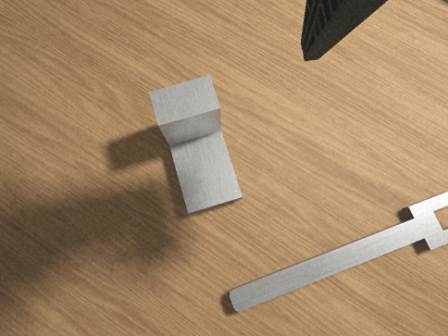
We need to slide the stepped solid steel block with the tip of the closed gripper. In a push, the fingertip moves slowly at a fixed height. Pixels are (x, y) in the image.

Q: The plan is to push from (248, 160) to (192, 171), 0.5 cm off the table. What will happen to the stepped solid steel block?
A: It slides, and turns clockwise by about 45° (seen from above).
